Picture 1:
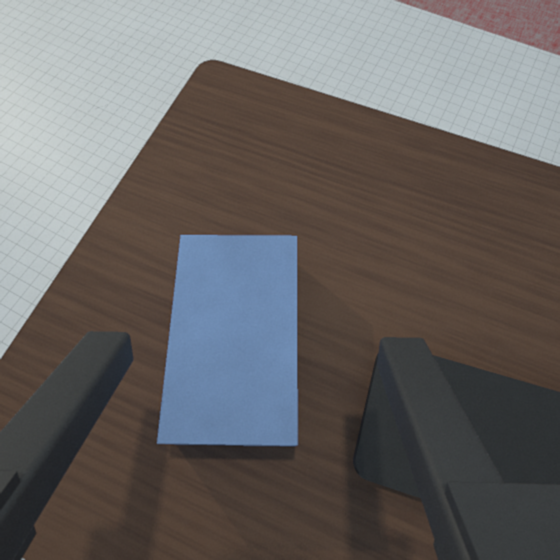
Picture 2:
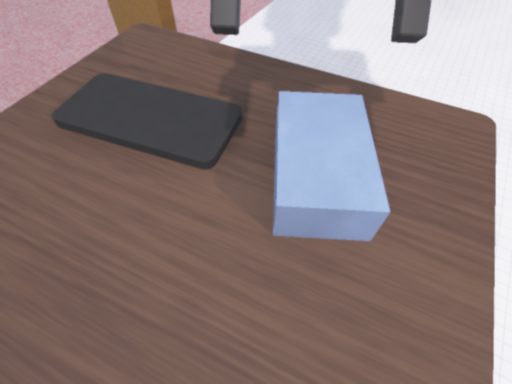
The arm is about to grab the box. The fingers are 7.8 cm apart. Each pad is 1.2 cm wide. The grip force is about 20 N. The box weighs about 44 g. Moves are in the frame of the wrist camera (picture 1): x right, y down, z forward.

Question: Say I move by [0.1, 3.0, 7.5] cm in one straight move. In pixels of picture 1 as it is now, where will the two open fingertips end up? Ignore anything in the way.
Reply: [187, 383] and [344, 386]

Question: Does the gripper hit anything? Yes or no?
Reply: Yes

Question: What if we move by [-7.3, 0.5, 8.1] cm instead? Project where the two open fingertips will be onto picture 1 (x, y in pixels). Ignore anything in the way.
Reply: [46, 330] and [198, 333]

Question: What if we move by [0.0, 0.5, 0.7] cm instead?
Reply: [140, 357] and [372, 361]

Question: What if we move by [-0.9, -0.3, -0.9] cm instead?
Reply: [92, 341] and [354, 347]

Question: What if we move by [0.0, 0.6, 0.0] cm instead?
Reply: [132, 364] and [377, 369]

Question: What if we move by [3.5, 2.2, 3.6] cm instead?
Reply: [249, 386] and [443, 390]

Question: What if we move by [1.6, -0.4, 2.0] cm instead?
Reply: [194, 326] and [408, 331]

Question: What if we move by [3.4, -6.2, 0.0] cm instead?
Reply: [239, 153] and [486, 156]

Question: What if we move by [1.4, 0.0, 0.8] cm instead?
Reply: [182, 343] and [414, 348]
